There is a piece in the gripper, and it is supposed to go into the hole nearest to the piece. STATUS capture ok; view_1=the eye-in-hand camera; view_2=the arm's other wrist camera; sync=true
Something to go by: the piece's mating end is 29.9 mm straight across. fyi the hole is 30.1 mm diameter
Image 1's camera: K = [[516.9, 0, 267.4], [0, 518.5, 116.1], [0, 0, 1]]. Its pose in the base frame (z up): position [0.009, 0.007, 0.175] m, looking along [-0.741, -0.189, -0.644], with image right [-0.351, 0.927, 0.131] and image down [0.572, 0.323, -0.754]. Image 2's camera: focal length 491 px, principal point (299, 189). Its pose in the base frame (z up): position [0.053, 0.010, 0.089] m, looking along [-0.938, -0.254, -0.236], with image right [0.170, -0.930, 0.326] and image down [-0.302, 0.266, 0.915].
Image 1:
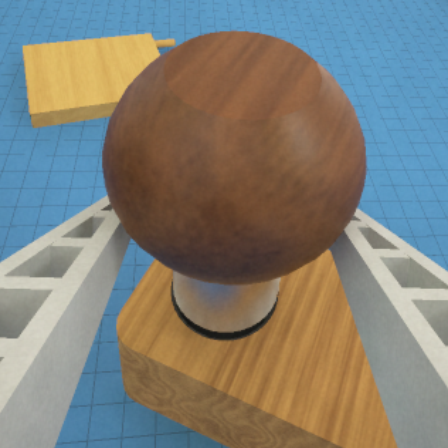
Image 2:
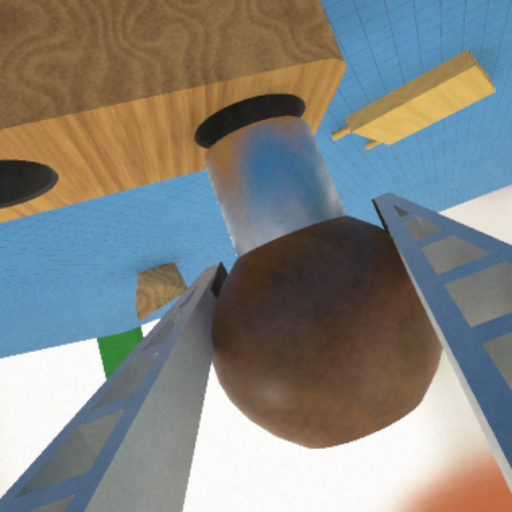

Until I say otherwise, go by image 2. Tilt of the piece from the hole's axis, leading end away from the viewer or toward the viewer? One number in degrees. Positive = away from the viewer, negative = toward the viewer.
-2

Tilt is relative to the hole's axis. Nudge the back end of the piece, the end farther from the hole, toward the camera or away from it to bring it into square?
Toward the camera

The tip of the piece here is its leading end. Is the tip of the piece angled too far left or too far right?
Too far left

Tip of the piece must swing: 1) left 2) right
2

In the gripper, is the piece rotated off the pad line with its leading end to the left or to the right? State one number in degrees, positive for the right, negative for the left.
0

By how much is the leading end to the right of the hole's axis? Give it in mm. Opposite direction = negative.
0

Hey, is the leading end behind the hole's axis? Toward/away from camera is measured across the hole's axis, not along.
no

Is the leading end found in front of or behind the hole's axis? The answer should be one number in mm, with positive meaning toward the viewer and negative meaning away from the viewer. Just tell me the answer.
3
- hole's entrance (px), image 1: (225, 288)
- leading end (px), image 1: (226, 285)
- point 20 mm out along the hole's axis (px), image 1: (231, 248)
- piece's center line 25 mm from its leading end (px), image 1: (230, 228)
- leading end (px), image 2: (256, 142)
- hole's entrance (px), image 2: (251, 124)
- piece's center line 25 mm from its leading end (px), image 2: (289, 228)
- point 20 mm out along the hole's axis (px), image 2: (273, 189)
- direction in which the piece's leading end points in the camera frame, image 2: [-0.36, -0.91, 0.20]
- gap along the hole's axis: 7 mm
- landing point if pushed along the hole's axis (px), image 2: (248, 120)
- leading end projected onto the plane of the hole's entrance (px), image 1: (224, 297)

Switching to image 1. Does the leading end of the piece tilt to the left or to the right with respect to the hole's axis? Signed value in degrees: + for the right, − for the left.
2
